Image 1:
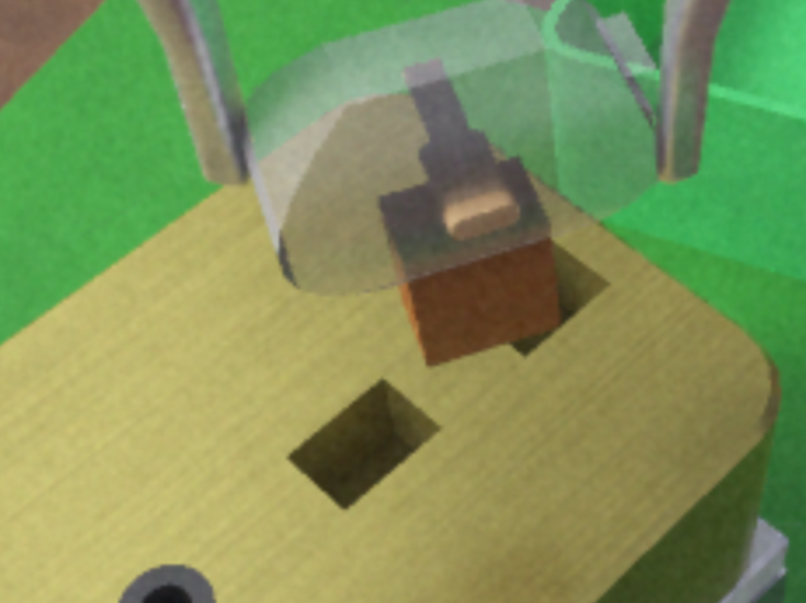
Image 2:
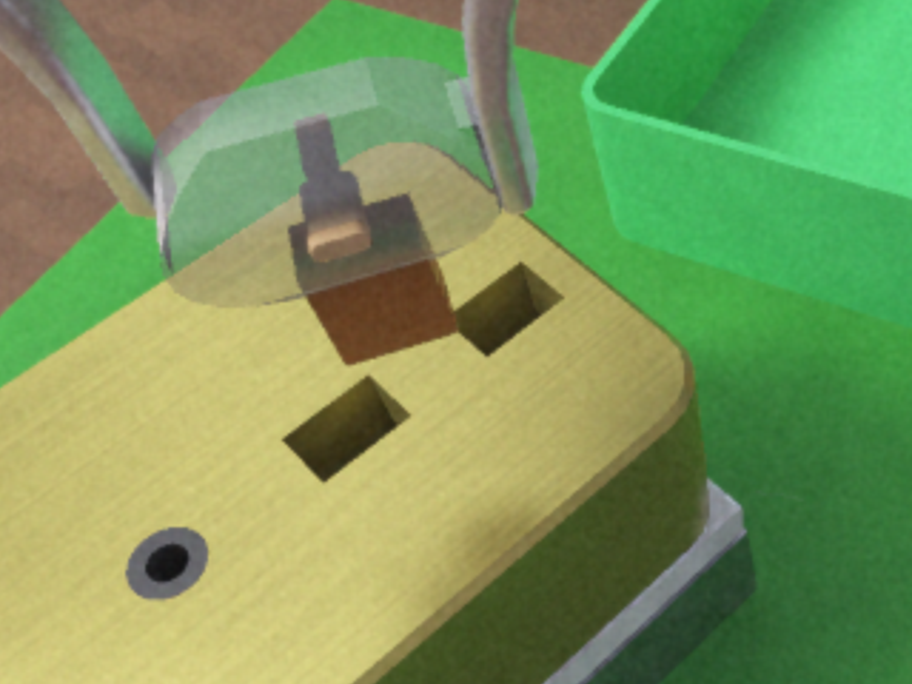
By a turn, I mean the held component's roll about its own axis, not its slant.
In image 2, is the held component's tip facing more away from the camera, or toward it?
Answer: Away
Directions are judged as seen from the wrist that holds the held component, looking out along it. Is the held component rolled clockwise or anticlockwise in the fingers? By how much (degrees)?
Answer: Anticlockwise, 18.3 degrees
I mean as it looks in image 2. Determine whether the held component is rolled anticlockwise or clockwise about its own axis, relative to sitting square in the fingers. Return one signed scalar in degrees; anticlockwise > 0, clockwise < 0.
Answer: 18.3
